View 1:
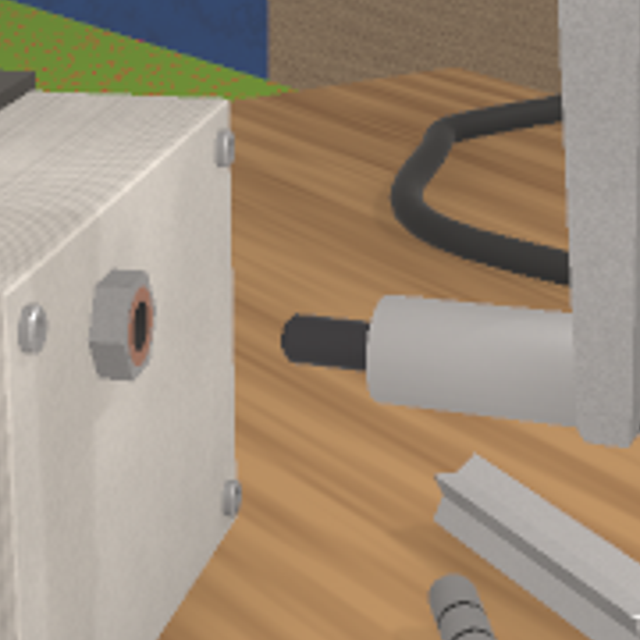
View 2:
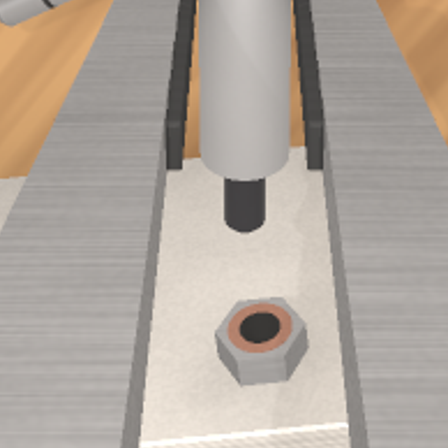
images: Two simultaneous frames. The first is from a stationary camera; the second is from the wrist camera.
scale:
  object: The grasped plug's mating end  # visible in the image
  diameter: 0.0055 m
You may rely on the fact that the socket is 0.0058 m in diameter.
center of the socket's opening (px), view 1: (140, 326)
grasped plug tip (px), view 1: (287, 337)
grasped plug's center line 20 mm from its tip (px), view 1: (464, 357)
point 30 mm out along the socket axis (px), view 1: (405, 346)
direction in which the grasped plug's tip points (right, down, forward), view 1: [-0.88, -0.07, 0.47]
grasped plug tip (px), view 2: (244, 223)
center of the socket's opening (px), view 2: (260, 327)
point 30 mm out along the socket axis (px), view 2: (233, 139)
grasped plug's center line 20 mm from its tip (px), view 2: (244, 92)
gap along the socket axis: 16.9 mm
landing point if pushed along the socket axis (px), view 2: (259, 327)
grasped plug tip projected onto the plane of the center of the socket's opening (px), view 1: (140, 326)
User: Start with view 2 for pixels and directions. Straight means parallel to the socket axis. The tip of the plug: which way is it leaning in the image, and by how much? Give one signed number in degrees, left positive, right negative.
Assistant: 7°
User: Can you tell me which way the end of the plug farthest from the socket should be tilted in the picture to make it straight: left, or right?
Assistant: Left
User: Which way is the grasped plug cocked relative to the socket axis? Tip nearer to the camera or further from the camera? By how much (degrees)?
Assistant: 1° further
